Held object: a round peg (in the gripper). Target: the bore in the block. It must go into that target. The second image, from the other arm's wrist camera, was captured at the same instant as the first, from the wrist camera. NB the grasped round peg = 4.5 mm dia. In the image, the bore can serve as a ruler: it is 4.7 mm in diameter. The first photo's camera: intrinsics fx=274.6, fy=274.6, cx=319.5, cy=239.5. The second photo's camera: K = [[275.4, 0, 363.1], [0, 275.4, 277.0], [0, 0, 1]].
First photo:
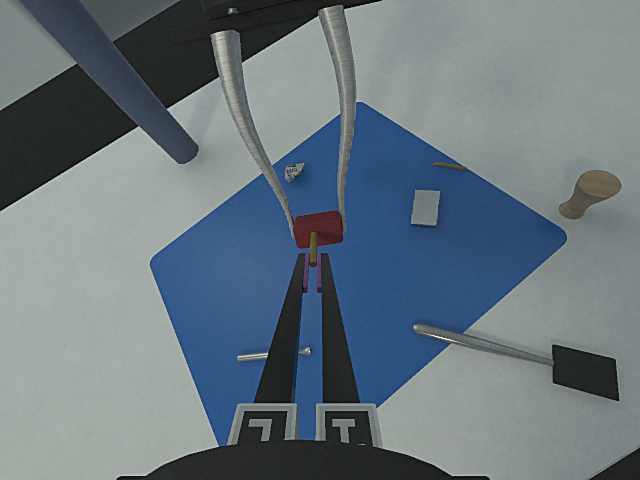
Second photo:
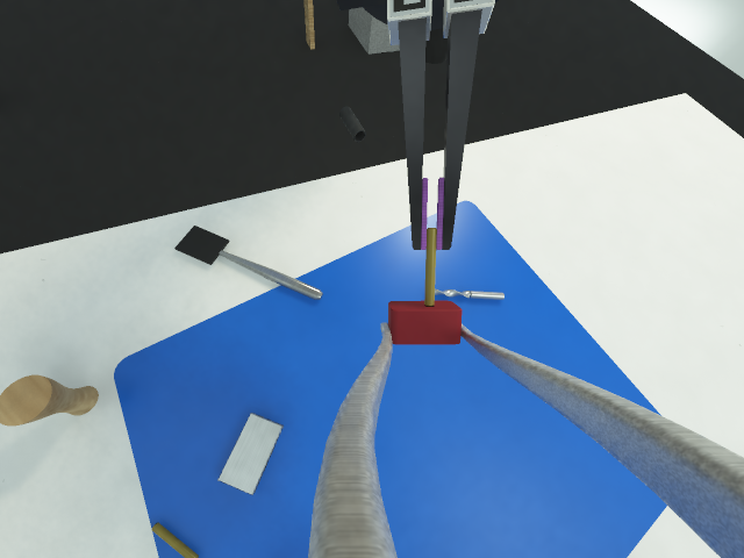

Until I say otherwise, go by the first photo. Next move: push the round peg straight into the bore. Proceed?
Yes. It's lined up and straight, so guide it straight in.
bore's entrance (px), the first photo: [314, 233]
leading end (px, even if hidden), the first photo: [314, 234]
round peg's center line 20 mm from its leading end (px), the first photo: [313, 249]
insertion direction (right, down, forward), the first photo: [0.00, -0.49, 0.87]
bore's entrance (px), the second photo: [429, 305]
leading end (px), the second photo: [429, 305]
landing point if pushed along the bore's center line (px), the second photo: [429, 305]
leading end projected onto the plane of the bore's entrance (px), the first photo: [314, 234]

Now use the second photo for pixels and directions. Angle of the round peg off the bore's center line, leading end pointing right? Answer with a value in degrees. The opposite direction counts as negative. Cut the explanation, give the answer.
0

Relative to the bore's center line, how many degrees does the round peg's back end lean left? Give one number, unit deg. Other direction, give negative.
0
